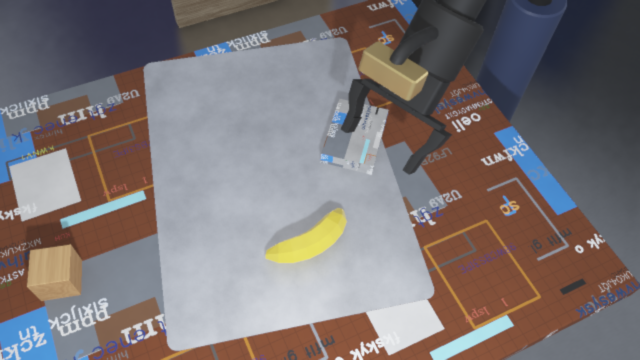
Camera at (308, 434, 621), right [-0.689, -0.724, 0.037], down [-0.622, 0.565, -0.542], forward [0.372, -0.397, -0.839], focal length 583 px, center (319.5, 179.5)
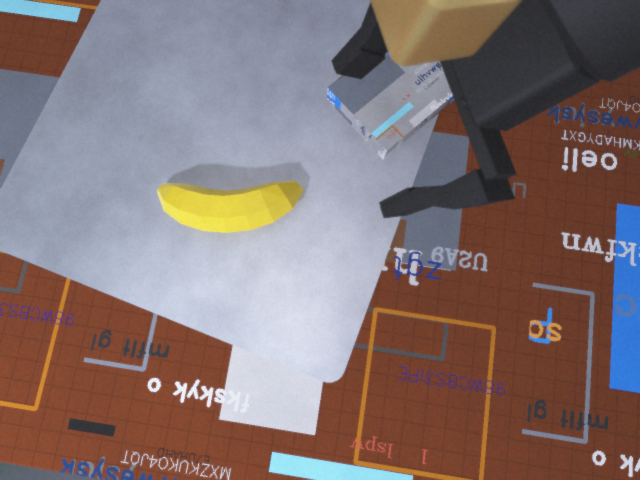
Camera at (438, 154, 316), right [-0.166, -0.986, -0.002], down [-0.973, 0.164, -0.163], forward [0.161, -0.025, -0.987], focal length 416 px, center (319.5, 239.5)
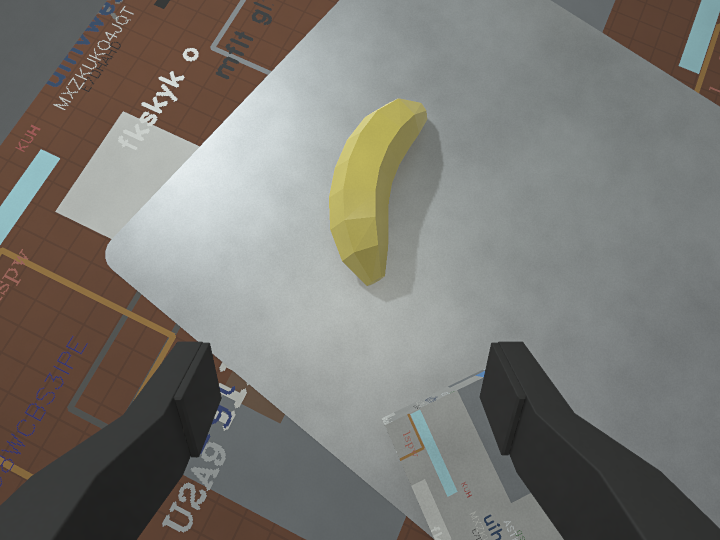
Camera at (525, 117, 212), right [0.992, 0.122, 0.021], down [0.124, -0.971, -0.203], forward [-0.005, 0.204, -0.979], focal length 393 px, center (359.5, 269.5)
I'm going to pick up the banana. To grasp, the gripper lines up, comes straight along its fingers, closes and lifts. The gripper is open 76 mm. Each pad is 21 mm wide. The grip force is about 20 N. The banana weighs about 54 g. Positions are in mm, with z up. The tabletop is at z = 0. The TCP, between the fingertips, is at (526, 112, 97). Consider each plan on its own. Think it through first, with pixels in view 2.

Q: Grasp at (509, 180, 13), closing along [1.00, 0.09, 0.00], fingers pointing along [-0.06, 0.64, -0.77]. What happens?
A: Open fingertips: (259, 171) and (283, 267)
Their height above the table: 13 mm
Way in: clear.
The fingers overlap it by 17 mm from their tips.
Width at the pads: 28 mm
Once gripped, the pads press on it about 20° from head-on.
Weight: about 54 g
Center of mass: (228, 205)
The pads can hold that.
Answer: It's held firmly, and lifts cleanly.

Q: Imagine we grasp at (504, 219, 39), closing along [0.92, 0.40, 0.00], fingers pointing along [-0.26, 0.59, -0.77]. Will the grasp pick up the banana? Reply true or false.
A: Open fingertips: (181, 181) and (239, 273)
Their height above the table: 39 mm
Way in: clear.
Between the pads: nothing. They close 6 mm short of it.
Answer: false

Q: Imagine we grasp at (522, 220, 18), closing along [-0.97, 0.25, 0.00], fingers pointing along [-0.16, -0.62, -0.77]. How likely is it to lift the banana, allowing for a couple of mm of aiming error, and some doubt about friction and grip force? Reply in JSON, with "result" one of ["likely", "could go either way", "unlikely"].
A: Open fingertips: (206, 260) and (220, 159)
Their height above the table: 18 mm
Way in: clear.
The fingers overlap it by 20 mm from their tips.
Width at the pads: 32 mm
Once gripped, the pads press on it about 5° from head-on.
Weight: about 54 g
Center of mass: (228, 205)
The pads can hold that.
Answer: {"result": "likely"}

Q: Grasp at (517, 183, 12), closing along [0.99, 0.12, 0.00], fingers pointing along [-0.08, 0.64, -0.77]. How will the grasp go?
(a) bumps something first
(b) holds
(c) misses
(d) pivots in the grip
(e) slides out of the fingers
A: Open fingertips: (252, 163) and (279, 257)
Their height above the table: 12 mm
Way in: clear.
The fingers overlap it by 19 mm from their tips.
Width at the pads: 30 mm
Once gripped, the pads press on it head-on.
Weight: about 54 g
Center of mass: (228, 205)
The pads can hold that.
Answer: b

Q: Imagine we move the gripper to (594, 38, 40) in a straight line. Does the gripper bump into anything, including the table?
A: Path of the gripper's tip: (369, 137) to (443, 65)
Height above the table: 97 mm to 40 mm
Nothing is in the way.
Answer: No.

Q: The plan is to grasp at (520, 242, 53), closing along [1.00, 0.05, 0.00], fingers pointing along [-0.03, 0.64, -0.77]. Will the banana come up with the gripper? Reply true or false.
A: Open fingertips: (156, 150) and (175, 261)
Their height above the table: 53 mm
Way in: clear.
Between the pads: nothing. They close 29 mm to the side of it.
Answer: false

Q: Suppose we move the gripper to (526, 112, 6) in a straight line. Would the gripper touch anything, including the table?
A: Path of the gripper's tip: (369, 137) to (355, 185)
Height above the table: 97 mm to 6 mm
After 79 mm, a finger hits the deck of cards at (356, 117).
Answer: Yes.
